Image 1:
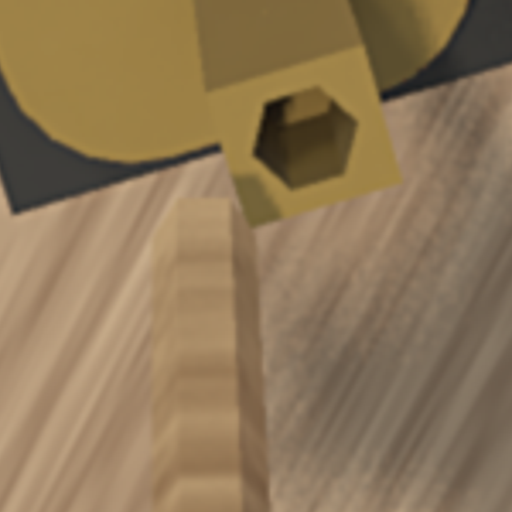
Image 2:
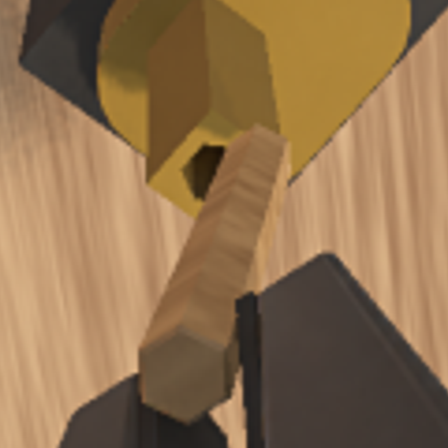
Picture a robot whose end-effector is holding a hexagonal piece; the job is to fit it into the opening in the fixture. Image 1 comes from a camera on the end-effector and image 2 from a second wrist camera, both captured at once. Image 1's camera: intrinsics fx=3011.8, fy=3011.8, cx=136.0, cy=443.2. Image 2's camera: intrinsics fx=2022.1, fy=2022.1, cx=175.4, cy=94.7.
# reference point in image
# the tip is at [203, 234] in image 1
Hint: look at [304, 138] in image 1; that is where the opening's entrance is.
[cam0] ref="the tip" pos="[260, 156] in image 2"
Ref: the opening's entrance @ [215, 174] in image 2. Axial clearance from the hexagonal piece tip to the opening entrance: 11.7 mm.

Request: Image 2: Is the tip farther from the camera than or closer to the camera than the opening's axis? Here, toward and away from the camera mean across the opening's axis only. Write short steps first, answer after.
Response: Image 2: tip at [260, 156], opening at [215, 174]
Image 1: tip at [203, 234], opening at [304, 138]
Let g be the gap along the axis, d the offset away from image 2's camera, and s the offset to the right in image 2
s ≈ 5.0 mm
In image 2 it looks -1.5 mm out along the axis: 0.4 g + 0.92 d - 0.03 s = -1.5
In image 1 it looks 4.6 mm out along the axis: 0.27 g - 0.71 d - 0.65 s = 4.6
Solving: g = 11.8 mm, d = -6.6 mm
Final answer: Closer
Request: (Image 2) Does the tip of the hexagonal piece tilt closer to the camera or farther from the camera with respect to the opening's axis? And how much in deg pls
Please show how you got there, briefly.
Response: Tip at [260, 156]
50 mm back along its center line: [219, 274]
If it were straight, that would be at [291, 394]
The difference has a component of 117.9 px closer to the camera
At about 10.95 px/mm, that's 117.9 / 10.95 = 10.8 mm
Its tail end leans asin(10.8 / 50) = 12° that way, so its tip points farther from the camera
Final answer: 12° farther
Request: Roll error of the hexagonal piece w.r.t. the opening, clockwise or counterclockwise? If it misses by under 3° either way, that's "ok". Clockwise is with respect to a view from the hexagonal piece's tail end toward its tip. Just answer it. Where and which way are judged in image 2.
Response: Clockwise
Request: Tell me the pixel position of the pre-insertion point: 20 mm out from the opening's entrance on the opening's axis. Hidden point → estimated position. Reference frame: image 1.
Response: [324, 220]
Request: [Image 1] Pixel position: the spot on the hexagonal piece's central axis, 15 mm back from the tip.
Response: [207, 355]
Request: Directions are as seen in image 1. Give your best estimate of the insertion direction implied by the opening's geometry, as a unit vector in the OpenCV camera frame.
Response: [-0.01, -0.36, 0.93]
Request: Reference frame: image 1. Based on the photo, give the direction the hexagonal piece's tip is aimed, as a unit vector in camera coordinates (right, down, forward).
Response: [0.01, -0.57, 0.82]
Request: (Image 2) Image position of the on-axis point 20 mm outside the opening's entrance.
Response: [221, 251]
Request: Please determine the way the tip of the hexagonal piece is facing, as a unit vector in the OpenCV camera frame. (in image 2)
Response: [0.11, -0.16, 0.98]
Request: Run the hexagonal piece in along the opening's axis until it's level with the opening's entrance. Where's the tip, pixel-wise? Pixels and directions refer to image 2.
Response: [255, 115]
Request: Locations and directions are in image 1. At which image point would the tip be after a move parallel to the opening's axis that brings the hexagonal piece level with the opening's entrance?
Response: [198, 185]
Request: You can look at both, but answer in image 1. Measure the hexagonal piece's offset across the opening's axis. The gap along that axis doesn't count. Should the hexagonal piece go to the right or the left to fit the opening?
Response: It should go to the right.
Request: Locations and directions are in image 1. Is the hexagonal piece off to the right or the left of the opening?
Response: It's off to the left.
